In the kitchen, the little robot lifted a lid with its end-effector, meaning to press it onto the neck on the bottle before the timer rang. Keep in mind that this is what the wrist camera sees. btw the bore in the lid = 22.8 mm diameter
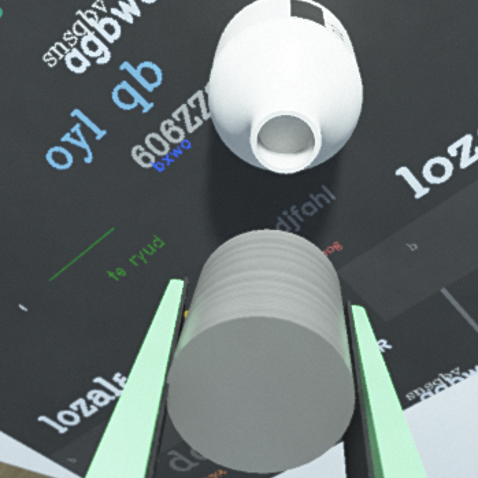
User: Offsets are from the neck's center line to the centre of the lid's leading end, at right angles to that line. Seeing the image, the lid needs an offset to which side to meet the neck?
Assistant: The right
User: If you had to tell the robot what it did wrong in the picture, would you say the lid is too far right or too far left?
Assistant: I'd say it's too far left.
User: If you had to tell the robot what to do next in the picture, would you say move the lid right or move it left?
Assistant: I'd say move it right.
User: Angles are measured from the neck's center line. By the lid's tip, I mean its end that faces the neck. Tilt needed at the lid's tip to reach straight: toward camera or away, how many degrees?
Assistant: Toward, 12.7°
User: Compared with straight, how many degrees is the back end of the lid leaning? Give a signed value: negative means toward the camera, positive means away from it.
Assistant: -12.7°
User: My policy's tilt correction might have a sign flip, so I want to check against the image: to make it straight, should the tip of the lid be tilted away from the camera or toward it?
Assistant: The tip should be tilted toward the camera.
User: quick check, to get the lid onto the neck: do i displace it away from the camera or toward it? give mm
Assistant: away from the camera, 12 mm
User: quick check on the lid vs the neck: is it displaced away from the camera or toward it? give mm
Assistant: toward the camera, 12 mm
